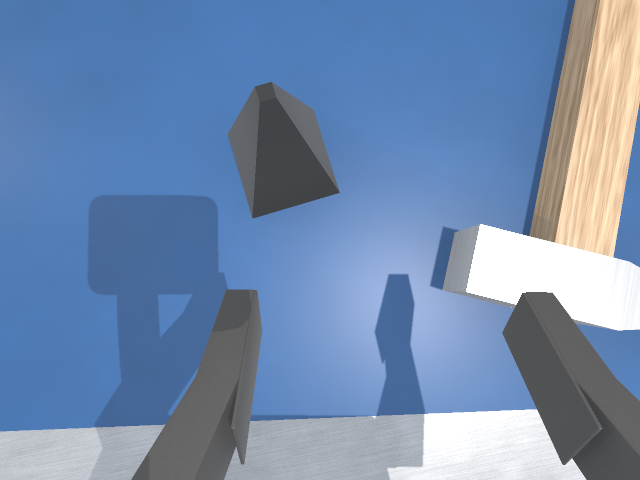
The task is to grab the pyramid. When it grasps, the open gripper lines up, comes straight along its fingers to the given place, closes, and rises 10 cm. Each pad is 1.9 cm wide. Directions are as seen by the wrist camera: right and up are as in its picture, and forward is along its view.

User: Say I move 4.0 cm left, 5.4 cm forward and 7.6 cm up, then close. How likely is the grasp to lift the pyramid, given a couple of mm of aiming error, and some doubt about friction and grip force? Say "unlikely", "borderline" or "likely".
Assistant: likely
